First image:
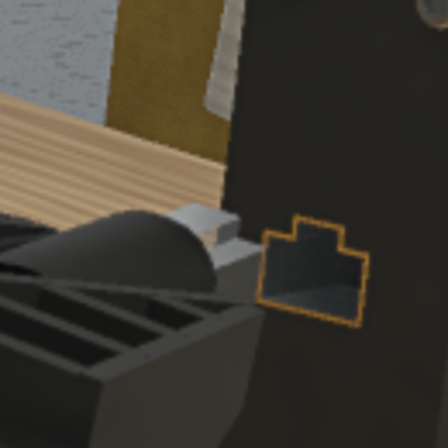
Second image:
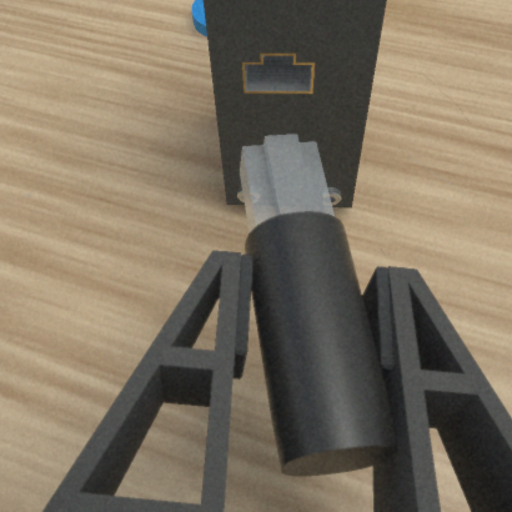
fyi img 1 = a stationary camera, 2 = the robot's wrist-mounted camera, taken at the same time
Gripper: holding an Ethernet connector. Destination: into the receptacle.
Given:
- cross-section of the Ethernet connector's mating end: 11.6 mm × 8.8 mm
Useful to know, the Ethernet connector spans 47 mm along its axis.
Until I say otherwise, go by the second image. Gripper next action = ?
Swing the Ethernet connector's tail end 11.2° to the left, pivoting on its tip. Twist it 6.6° anticlockwise, as seen from its tail end. Shift the Ethernet connector 4.0 mm further from the camera. Then slide it straight in.
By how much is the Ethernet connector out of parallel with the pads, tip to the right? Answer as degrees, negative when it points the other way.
-11.3
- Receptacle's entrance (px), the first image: [312, 278]
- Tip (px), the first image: [207, 262]
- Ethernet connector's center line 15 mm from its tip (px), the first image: [146, 286]
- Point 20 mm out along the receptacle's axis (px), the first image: [203, 299]
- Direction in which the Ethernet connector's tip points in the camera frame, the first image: [0.24, -0.15, 0.96]
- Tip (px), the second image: [276, 156]
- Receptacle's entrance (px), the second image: [278, 78]
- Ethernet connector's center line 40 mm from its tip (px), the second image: [327, 406]
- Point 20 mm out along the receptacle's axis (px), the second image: [274, 167]
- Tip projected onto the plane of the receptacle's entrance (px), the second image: [280, 62]
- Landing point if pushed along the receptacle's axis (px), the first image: [320, 241]
